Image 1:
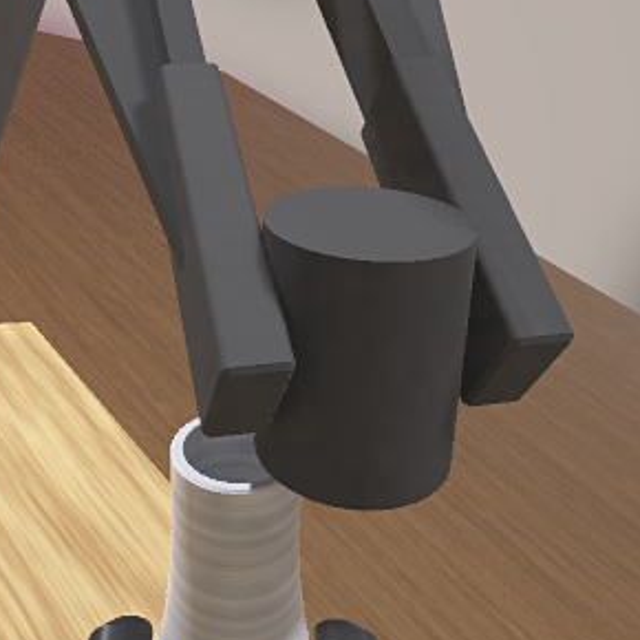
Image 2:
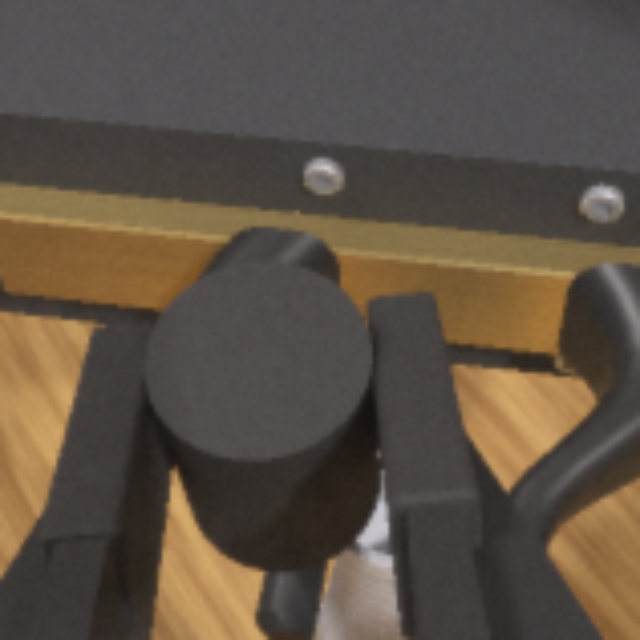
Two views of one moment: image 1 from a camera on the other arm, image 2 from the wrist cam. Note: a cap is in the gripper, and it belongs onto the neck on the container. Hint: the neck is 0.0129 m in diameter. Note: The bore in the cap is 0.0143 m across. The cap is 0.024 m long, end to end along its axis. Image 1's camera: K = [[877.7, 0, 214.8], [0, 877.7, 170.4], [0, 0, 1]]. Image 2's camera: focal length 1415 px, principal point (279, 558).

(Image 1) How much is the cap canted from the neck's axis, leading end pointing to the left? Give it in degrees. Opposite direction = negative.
1
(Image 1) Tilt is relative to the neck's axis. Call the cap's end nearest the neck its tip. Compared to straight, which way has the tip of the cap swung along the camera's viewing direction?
Toward the camera
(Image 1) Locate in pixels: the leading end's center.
(351, 448)
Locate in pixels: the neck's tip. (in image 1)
(236, 447)
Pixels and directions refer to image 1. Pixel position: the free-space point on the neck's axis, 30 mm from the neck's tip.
(241, 154)
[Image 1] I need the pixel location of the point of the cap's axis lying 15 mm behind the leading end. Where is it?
(361, 307)
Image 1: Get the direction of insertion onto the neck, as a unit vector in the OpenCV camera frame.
[-0.01, 0.94, 0.33]
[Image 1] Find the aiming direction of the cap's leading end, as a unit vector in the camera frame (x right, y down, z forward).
[-0.02, 0.95, 0.30]
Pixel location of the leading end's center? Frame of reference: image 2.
(284, 484)
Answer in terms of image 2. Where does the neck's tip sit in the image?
(396, 505)
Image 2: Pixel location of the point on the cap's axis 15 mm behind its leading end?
(268, 409)
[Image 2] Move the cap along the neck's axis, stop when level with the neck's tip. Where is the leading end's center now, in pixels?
(284, 486)
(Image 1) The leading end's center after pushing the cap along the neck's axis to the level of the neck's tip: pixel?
(350, 451)
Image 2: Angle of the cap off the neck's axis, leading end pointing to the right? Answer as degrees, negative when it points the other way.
1
